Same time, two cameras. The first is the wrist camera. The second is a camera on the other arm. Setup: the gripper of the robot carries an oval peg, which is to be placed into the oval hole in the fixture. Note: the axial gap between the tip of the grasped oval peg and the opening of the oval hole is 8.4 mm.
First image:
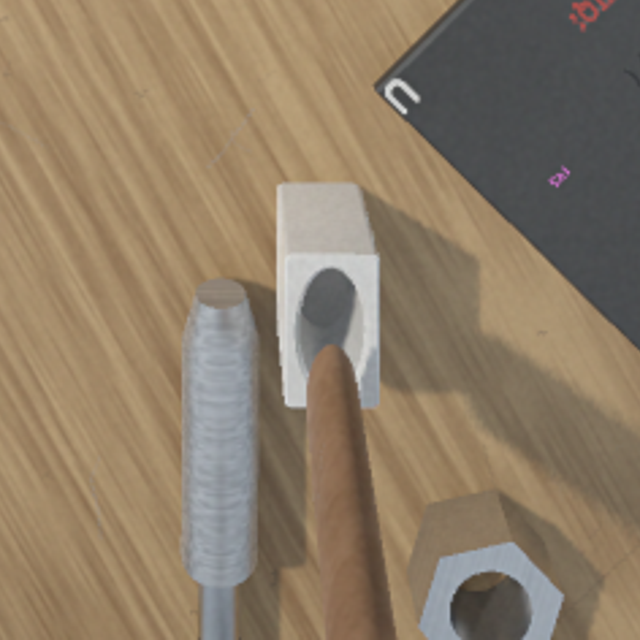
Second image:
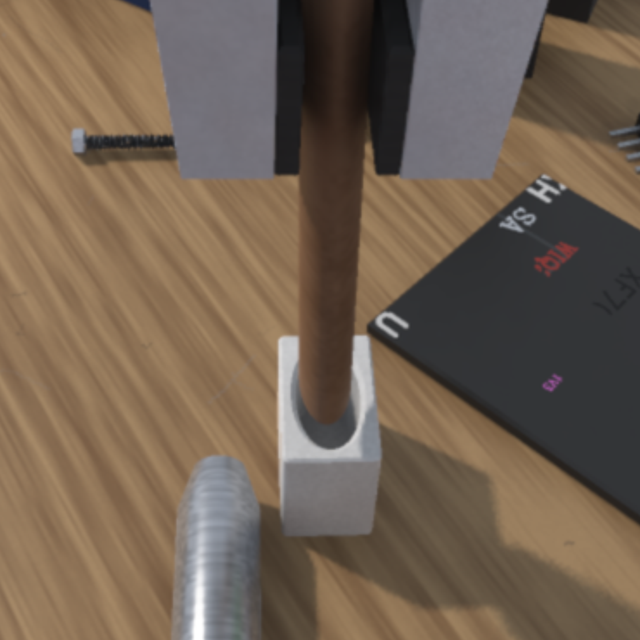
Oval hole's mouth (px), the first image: (332, 332)
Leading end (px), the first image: (332, 399)
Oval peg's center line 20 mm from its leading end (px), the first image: (347, 530)
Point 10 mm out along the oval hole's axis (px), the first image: (340, 382)
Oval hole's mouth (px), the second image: (328, 394)
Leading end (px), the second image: (324, 377)
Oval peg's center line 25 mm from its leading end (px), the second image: (328, 251)
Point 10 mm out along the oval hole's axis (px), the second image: (331, 349)
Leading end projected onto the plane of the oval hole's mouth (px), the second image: (322, 414)
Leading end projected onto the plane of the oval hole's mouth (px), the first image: (325, 356)
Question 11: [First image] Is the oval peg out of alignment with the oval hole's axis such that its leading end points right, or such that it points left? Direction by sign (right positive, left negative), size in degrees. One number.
+1.4
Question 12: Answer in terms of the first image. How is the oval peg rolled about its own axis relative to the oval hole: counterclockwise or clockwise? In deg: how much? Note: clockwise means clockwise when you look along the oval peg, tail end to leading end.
0.2° clockwise
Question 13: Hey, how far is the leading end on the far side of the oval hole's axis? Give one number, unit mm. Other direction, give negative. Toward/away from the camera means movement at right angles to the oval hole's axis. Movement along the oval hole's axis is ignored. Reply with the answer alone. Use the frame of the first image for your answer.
+3.1
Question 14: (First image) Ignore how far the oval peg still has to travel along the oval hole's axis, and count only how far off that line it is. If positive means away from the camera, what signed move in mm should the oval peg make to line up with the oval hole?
-3.1 mm
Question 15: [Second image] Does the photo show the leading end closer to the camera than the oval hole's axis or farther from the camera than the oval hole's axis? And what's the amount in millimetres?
3.4 mm closer
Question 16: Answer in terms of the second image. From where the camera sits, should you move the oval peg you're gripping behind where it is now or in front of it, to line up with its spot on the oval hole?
Behind
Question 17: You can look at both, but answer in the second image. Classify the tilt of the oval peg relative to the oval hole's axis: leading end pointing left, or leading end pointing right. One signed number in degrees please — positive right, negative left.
+1.0
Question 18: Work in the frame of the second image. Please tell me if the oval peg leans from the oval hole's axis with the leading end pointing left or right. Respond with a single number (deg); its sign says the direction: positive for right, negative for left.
+1.0
